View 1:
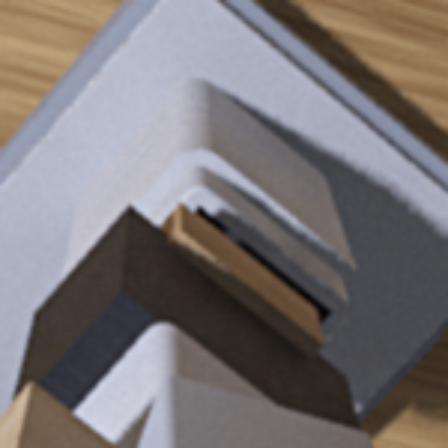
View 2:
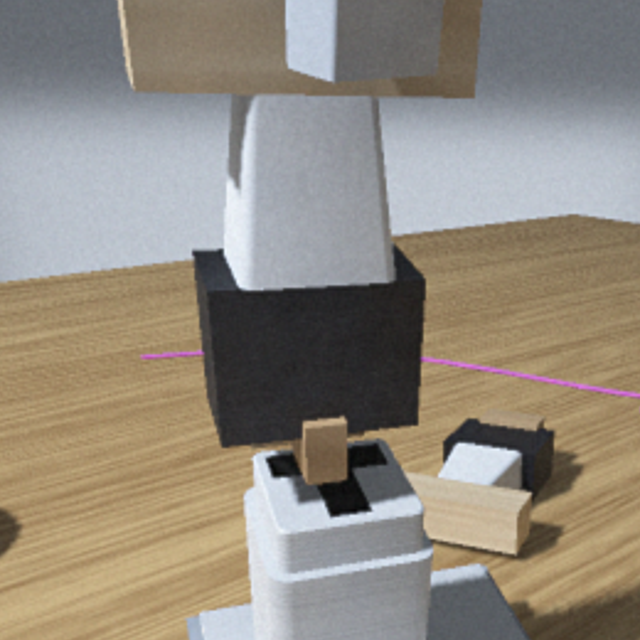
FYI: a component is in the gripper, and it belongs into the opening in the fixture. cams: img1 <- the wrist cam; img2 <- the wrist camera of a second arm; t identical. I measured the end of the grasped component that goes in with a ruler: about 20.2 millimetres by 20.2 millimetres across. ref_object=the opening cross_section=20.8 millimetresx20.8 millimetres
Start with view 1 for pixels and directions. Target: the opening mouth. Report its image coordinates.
[209, 322]

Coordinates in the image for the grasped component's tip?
[191, 316]

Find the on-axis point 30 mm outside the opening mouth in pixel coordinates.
[216, 444]

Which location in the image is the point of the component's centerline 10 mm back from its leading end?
[191, 353]

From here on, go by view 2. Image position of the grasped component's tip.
[312, 451]

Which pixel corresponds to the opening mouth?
[336, 480]

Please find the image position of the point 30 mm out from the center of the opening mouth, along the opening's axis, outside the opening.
[335, 316]

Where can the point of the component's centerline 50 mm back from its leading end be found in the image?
[305, 134]

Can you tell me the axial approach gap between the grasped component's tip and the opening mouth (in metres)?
0.006 m

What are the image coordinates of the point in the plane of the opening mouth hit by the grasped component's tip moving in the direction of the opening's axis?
[313, 480]

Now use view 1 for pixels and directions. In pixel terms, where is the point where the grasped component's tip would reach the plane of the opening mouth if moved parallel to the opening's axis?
[190, 297]

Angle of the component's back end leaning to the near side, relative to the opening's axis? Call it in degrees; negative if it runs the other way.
0

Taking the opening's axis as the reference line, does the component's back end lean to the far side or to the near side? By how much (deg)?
0 degrees

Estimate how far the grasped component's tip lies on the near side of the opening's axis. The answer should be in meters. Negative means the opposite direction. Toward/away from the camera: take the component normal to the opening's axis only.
+0.003

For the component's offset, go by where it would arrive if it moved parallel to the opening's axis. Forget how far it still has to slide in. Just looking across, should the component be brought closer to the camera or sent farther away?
farther away

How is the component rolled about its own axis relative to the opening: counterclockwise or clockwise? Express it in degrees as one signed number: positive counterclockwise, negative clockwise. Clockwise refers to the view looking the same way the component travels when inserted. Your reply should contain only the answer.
0

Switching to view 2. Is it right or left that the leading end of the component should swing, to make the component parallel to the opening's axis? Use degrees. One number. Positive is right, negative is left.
0

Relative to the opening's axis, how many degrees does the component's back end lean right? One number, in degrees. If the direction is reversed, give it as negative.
0
